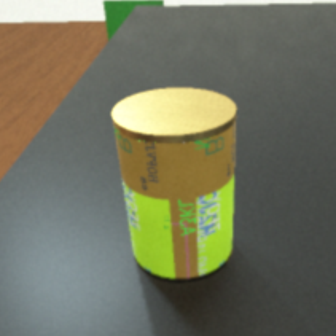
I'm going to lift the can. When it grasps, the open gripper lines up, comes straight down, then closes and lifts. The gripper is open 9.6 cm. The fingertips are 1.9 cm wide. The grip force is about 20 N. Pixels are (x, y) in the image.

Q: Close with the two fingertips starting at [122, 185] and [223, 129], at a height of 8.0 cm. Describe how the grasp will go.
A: It's held firmly, and lifts cleanly.
